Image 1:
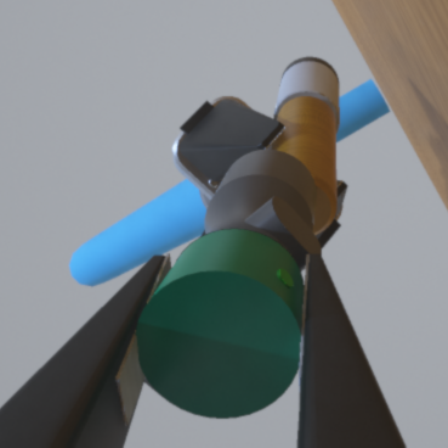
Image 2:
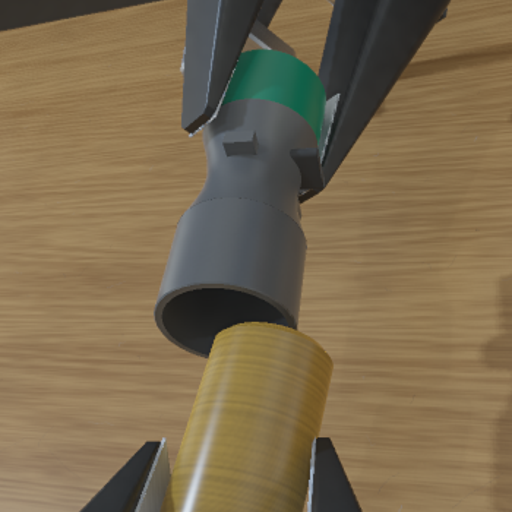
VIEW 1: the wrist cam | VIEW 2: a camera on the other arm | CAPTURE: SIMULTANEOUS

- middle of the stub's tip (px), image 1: (298, 209)
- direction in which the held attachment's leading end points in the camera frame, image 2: [-0.04, 0.76, -0.65]
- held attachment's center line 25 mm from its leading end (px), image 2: (242, 238)
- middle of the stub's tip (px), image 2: (276, 347)
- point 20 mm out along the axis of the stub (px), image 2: (296, 269)
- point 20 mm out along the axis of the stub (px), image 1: (295, 245)
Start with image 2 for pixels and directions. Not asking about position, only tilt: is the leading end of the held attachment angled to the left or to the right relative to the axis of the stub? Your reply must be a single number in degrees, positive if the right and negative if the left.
5.8
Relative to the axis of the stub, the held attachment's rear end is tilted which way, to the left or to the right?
left
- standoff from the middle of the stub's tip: 2.7 mm
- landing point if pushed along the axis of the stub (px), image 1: (270, 190)
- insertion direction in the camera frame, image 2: [-0.17, 0.82, -0.55]
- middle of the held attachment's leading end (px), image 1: (269, 194)
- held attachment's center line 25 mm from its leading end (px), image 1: (258, 228)
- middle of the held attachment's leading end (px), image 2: (225, 326)
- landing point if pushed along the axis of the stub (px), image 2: (222, 337)
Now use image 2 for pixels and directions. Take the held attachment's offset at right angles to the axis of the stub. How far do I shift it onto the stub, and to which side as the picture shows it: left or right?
11.6 mm to the right
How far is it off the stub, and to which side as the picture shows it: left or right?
11.6 mm to the left
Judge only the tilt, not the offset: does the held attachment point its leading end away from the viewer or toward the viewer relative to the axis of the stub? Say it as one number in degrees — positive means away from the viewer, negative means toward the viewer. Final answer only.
-7.9
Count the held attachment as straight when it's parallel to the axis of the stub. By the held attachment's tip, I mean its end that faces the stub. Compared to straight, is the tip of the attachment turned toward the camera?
Yes
